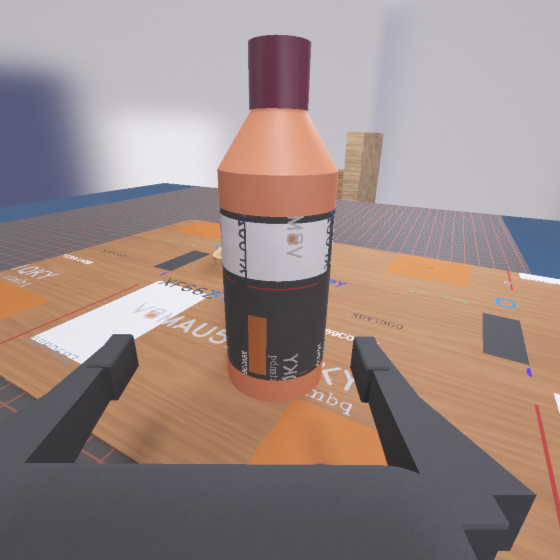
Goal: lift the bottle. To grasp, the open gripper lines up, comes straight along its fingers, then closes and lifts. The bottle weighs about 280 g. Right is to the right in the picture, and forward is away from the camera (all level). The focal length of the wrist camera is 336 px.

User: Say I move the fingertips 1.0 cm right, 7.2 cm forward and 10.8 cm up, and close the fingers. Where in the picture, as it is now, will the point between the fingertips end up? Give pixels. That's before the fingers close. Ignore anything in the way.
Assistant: (280, 20)

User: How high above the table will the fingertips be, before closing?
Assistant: 18.1 cm

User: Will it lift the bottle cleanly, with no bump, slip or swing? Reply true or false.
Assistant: false

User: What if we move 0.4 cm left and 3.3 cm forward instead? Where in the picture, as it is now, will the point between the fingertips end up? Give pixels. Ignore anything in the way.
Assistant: (241, 304)

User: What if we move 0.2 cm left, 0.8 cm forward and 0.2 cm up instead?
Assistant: (240, 334)
